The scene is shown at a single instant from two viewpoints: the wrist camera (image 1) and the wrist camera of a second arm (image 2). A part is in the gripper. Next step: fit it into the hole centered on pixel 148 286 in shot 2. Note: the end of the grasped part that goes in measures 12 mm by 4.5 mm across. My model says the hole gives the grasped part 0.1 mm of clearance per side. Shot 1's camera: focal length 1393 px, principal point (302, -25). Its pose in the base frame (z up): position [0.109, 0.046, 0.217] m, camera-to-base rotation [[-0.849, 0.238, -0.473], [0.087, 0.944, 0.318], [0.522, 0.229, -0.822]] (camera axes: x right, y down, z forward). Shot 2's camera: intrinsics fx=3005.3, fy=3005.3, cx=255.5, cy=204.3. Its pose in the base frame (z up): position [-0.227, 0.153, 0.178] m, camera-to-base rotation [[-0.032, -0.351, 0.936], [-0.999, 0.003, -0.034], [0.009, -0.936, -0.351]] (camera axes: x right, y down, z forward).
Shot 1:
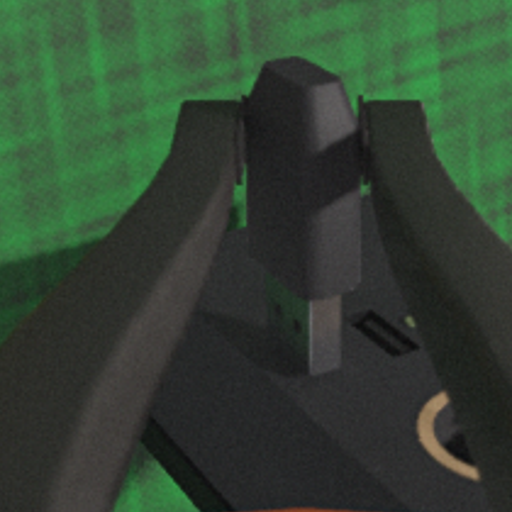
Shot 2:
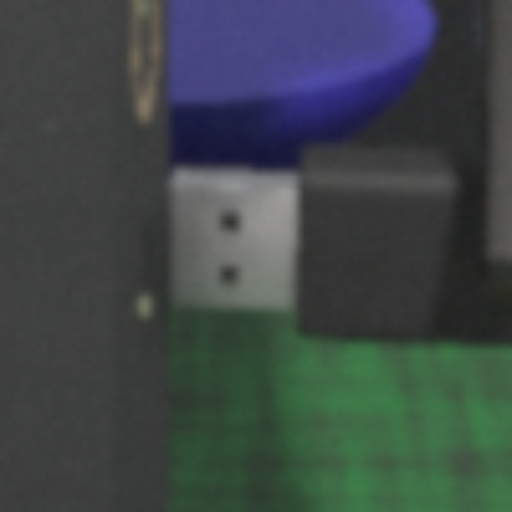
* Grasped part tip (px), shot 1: (302, 352)
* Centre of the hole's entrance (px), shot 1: (381, 332)
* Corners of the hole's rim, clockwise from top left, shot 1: (342, 318), (371, 309), (422, 348), (393, 357)
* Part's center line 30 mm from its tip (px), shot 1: (301, 141)
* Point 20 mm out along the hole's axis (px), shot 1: (384, 198)
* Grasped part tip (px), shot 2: (170, 237)
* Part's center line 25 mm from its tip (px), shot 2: (440, 248)
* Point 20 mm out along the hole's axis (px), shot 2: (373, 294)
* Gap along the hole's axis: 1 mm
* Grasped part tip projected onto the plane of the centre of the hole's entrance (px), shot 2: (162, 237)
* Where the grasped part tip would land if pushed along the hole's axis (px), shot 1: (302, 357)
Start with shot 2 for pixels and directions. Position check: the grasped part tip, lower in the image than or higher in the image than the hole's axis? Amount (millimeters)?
Higher, 4 mm
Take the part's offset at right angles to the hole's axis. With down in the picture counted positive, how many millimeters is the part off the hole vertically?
-4 mm
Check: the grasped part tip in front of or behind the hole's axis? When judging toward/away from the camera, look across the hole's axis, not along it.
Behind
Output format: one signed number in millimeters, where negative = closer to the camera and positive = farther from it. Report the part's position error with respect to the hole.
12
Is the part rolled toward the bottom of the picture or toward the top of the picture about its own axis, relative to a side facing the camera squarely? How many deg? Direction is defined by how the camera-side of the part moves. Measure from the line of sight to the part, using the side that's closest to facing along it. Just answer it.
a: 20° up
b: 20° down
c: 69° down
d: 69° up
b
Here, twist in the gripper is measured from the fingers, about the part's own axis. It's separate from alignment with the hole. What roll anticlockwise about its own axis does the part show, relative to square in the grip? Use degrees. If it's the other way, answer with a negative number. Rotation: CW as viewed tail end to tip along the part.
31
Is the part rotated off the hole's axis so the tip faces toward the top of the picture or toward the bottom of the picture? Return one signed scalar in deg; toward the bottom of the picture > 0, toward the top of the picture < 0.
0
